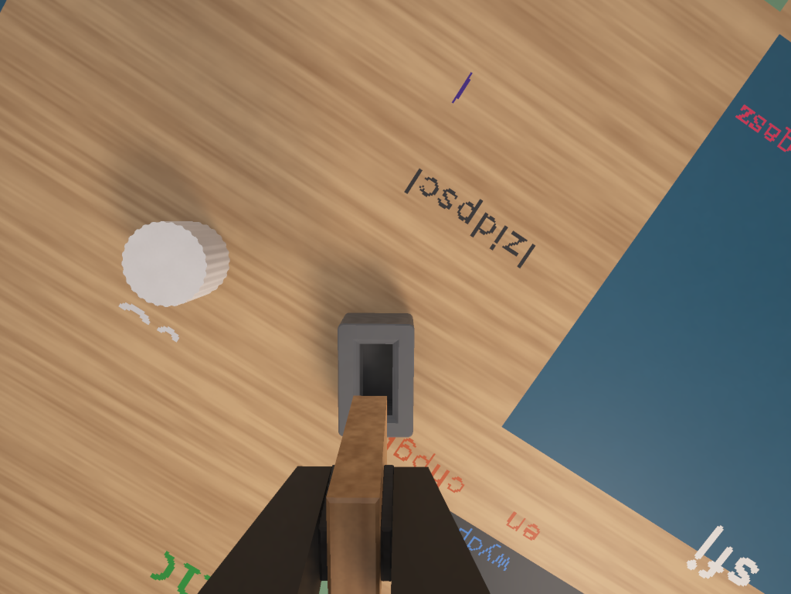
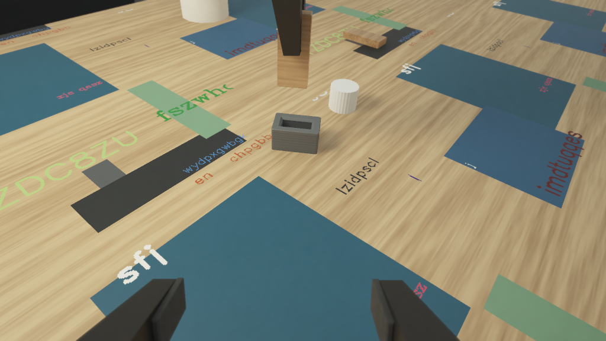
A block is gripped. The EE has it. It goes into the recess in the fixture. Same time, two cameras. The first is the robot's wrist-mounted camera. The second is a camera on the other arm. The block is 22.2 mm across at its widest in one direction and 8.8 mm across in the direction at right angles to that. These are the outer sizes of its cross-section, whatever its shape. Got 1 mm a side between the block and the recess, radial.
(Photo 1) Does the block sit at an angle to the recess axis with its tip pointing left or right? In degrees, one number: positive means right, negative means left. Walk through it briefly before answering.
Tip at (370, 435)
50 mm back along its center line: (355, 548)
If it were straight, that would be at (355, 548)
The difference has a component of 0.0 px right
At about 5.74 px/mm, that's 0.0 / 5.74 = 0.0 mm
Its rear end leans asin(0.0 / 50) = 0° that way
Answer: 0
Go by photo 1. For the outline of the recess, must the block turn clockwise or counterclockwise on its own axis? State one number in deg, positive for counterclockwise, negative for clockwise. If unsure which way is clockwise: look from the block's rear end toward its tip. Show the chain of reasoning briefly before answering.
Across its tip, its midline runs from (356, 435) to (384, 435)
Matched to the recess, that would run from (356, 435) to (384, 435)
So it's rolled about 0°
Answer: 0
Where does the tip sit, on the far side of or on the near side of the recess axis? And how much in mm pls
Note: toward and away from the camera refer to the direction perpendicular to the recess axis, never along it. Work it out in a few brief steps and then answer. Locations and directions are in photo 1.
Photo 1: tip at (370, 435), recess at (375, 381)
Photo 2: tip at (292, 85), recess at (296, 122)
Let g be the gap along the axis, d the offset away from photo 1's camera, and s the offset to the right in photo 1
s ≈ 0.7 mm
In photo 1 it looks 14.1 mm out along the axis: 0.29 g + 0.96 d - 0.01 s = 14.1
In photo 2 it looks 28.0 mm out along the axis: 0.83 g + 0.13 d - 0.55 s = 28.0
Solving: g = 33.5 mm, d = 4.6 mm
Answer: 4.6 mm to the far side
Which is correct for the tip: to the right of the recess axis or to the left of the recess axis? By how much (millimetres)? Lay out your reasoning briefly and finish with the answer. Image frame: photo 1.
Tip at (370, 435), recess at (375, 381)
Gap along the axis ≈ 33.6 mm
Pushed straight in, it lands at (376, 395)
Its miss has a component of 2.3 px right
Scale that way ≈ 3.06 px/mm
Offset = 2.3 / 3.06 = 0.8 mm
Answer: 0.8 mm right
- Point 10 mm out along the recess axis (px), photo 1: (374, 391)
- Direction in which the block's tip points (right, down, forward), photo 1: [0.01, -0.14, 0.99]
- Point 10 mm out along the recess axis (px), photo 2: (297, 112)
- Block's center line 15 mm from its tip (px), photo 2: (293, 66)
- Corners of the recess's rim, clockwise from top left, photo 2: (283, 117), (312, 120), (311, 128), (281, 124)
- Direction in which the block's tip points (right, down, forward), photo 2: [-0.05, 0.76, 0.65]
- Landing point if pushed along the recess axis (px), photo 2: (291, 122)
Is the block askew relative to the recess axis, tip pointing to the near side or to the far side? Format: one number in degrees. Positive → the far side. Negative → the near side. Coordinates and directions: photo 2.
0
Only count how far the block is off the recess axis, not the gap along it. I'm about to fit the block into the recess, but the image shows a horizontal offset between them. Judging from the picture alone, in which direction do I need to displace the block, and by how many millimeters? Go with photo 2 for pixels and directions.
Right, 4.5 mm.
